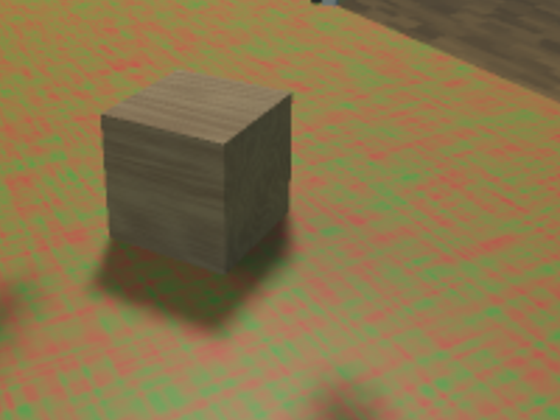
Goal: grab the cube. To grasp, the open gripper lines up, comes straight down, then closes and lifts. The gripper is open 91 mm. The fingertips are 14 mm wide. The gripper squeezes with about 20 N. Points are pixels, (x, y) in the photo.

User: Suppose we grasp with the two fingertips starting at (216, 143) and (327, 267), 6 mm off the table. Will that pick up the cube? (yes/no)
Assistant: no
